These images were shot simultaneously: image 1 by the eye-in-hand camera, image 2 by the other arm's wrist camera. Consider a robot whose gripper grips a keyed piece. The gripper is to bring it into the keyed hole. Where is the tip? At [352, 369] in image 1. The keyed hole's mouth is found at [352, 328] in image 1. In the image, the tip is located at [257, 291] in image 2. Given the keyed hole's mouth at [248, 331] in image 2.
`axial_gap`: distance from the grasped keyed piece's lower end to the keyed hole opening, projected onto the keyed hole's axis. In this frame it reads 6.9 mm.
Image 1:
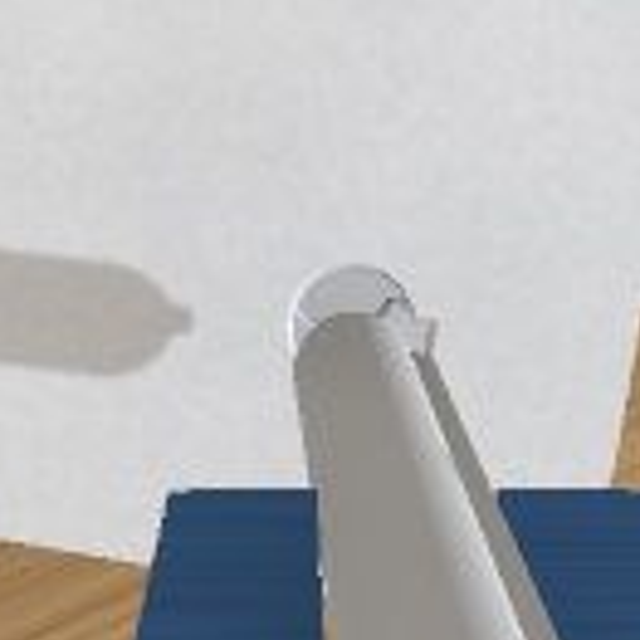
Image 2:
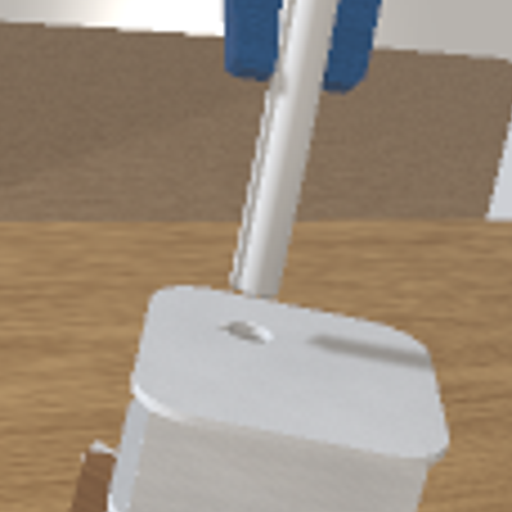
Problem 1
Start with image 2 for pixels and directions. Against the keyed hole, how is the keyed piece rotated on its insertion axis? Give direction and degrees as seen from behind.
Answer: Anticlockwise 9.9°
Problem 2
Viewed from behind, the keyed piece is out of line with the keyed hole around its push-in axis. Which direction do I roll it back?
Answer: Clockwise
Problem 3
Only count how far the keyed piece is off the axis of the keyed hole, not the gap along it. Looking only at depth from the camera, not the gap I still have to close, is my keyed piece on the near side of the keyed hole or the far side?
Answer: It's on the far side.
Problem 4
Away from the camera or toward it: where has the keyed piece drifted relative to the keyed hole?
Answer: Away from it
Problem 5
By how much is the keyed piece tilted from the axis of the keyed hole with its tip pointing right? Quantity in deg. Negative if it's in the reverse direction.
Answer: 0.6
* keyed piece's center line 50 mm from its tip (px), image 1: [413, 594]
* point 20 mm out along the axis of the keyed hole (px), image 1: [365, 391]
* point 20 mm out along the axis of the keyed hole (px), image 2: [273, 219]
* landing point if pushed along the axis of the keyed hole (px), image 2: [248, 328]
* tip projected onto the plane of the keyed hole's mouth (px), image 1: [348, 349]
